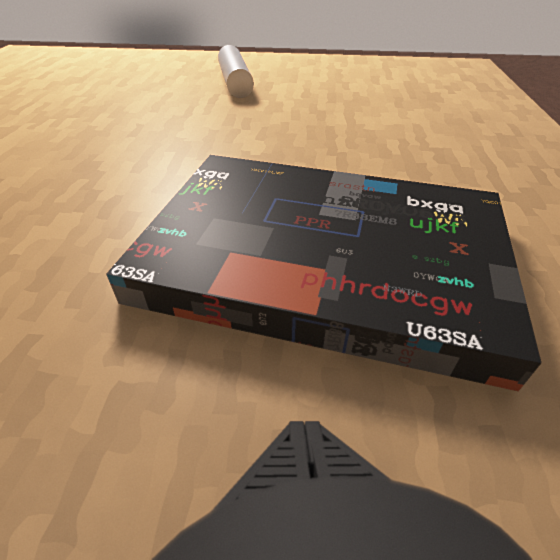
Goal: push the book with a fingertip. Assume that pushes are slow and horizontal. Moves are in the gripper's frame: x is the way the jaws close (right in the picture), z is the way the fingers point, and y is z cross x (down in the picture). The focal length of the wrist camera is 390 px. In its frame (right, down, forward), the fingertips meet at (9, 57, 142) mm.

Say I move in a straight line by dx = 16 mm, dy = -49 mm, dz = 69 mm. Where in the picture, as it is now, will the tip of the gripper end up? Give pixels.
(324, 277)

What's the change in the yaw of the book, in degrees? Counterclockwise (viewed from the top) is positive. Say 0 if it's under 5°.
0
